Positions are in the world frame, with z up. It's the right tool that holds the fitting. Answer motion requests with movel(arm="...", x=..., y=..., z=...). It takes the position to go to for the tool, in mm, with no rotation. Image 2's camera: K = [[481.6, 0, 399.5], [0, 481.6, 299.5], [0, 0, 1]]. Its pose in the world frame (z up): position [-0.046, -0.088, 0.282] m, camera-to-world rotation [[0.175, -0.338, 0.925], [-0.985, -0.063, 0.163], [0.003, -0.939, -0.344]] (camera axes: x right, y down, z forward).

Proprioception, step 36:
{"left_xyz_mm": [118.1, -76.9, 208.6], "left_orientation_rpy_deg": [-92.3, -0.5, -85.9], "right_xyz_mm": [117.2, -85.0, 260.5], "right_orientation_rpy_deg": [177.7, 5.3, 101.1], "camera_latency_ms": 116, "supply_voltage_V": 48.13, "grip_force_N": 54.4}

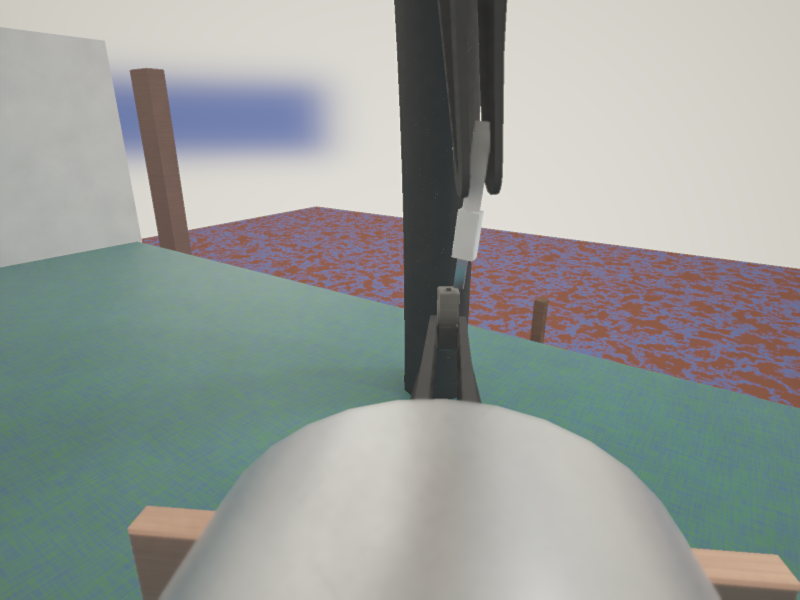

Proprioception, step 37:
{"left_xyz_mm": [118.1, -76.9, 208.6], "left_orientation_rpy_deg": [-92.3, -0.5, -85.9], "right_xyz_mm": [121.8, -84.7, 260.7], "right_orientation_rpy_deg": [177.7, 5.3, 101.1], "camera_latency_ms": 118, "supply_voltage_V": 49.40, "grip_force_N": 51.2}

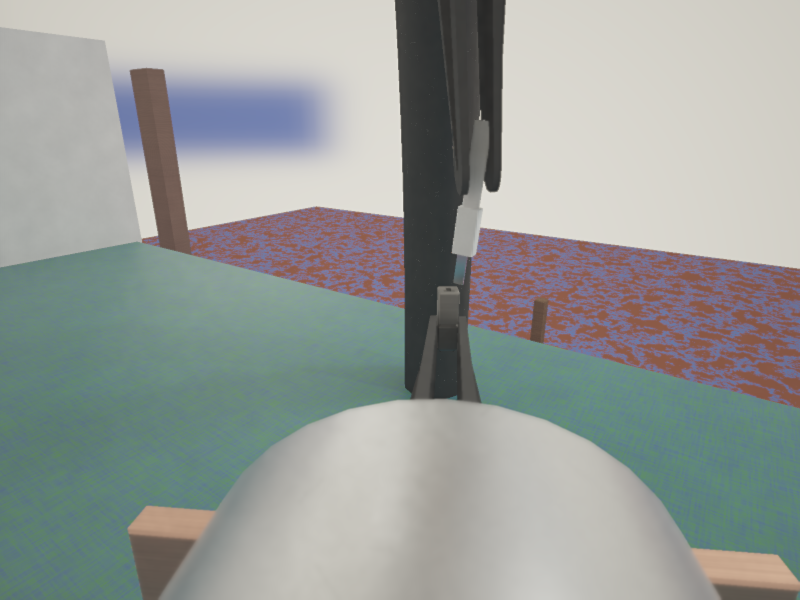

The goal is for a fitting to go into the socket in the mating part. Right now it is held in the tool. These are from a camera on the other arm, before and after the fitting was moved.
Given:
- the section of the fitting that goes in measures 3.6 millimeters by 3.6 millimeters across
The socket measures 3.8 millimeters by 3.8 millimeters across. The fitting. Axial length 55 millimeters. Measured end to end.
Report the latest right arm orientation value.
[177.7, 5.3, 101.1]
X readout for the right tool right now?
121.8
